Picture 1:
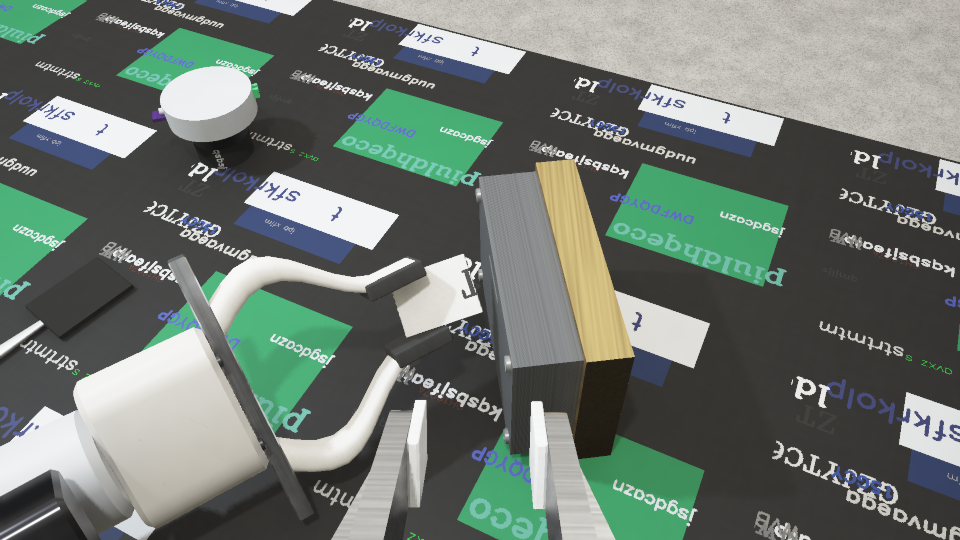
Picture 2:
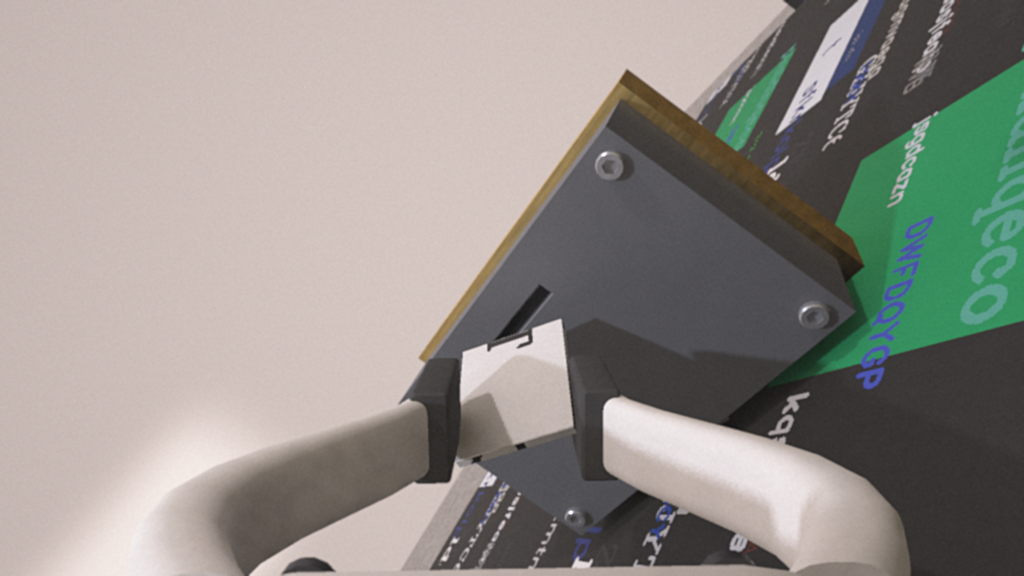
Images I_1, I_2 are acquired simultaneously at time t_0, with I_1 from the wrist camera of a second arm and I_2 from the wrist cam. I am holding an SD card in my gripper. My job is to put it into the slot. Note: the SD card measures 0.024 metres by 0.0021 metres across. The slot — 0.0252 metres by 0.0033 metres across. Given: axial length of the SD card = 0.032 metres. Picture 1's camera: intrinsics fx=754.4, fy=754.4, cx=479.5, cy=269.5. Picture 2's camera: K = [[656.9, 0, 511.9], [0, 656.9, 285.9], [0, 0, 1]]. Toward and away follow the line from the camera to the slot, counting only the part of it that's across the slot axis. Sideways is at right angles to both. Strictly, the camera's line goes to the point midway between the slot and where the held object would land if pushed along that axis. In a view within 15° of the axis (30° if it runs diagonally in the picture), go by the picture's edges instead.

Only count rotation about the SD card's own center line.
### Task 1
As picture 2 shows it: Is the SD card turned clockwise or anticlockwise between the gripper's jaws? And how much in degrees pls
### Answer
anticlockwise, 22°
